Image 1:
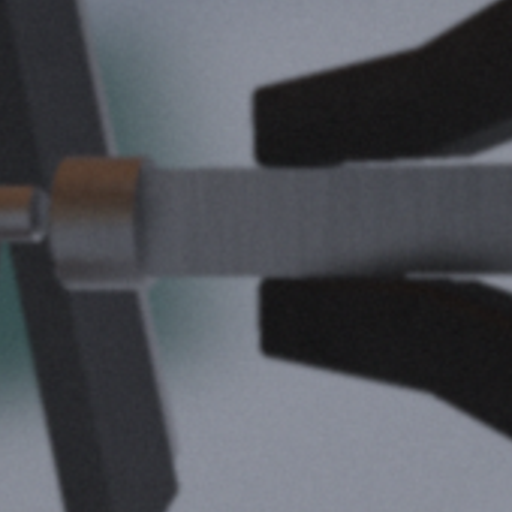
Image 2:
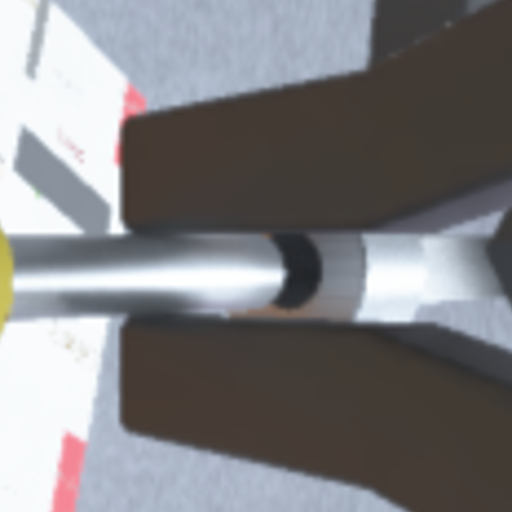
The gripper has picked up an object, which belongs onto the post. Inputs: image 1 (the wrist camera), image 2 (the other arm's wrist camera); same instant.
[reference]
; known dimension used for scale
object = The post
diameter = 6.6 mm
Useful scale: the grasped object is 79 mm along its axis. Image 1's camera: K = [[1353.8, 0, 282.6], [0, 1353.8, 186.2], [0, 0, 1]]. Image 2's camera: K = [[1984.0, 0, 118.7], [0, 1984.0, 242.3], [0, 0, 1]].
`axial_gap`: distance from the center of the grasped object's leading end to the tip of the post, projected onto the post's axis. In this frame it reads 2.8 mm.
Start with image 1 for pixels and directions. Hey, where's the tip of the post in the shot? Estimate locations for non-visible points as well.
x=45, y=212
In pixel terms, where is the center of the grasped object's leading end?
x=68, y=222
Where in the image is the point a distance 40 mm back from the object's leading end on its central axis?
x=402, y=219
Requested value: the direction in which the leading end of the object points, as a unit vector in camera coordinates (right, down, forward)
[-0.99, 0.01, 0.14]
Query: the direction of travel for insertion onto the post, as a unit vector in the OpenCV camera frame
[-0.99, 0.03, 0.14]
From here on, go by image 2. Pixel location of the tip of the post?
x=258, y=271
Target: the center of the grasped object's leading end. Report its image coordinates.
x=288, y=269
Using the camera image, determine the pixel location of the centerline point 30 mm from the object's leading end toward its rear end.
x=457, y=265
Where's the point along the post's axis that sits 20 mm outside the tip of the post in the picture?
x=375, y=268
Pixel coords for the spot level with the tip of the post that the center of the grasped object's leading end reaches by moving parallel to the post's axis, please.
x=270, y=270
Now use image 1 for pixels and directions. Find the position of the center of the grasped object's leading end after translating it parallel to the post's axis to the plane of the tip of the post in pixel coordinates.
x=45, y=223
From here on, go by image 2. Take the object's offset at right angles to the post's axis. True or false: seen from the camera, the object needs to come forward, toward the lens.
False
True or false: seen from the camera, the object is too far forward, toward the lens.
True
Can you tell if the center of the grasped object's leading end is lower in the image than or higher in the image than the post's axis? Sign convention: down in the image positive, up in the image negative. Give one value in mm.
-0.1
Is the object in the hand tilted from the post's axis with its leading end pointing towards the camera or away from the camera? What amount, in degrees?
away, 1°
